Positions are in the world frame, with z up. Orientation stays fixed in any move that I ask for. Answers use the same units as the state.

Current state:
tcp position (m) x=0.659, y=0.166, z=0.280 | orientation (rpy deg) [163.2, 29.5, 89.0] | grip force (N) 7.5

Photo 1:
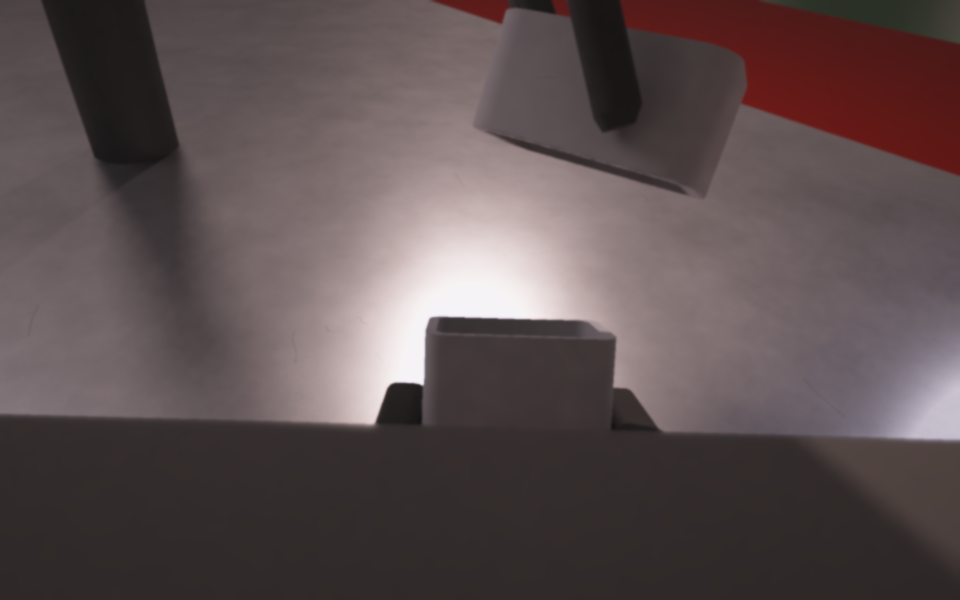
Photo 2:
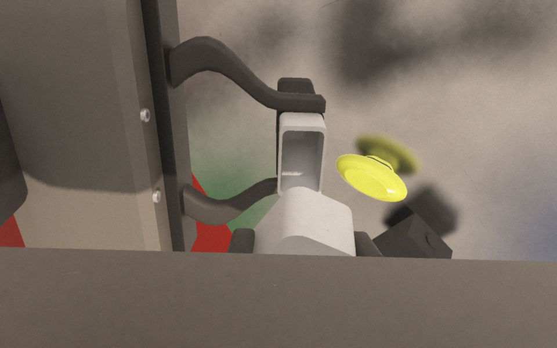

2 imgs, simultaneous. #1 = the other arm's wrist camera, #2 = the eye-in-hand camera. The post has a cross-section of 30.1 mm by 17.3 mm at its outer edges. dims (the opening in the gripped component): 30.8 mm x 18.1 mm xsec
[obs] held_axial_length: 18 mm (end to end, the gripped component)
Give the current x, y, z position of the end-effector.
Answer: x=0.659, y=0.166, z=0.280
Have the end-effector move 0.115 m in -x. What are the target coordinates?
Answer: x=0.544, y=0.166, z=0.280
